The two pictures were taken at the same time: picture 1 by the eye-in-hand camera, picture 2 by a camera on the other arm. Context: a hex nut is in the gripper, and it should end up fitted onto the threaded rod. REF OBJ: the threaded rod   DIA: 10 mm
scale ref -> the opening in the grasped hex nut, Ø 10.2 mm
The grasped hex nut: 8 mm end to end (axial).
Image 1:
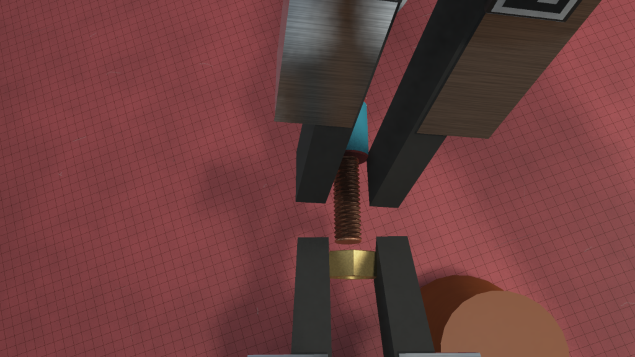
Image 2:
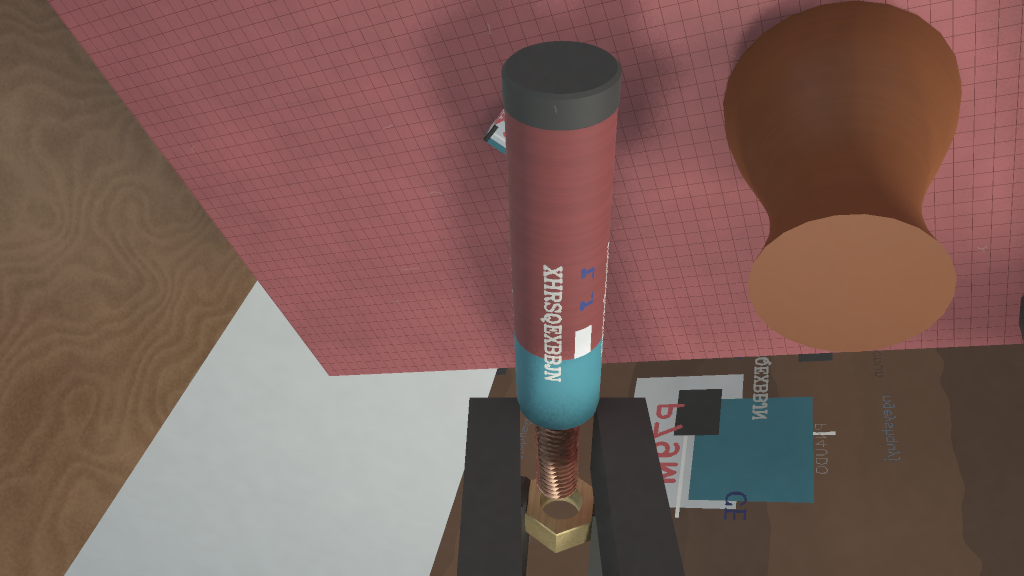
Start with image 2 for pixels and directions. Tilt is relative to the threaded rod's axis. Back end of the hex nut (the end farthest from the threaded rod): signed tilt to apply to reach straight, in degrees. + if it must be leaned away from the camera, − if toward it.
-2°
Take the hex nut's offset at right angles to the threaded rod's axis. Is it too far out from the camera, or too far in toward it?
Too far in toward the camera, 2 mm.
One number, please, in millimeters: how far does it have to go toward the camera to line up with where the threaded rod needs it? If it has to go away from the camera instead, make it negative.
-2 mm
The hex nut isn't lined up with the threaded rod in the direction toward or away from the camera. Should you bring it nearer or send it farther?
Farther
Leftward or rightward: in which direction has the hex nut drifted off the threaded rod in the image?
Rightward
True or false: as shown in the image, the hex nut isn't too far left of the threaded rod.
True
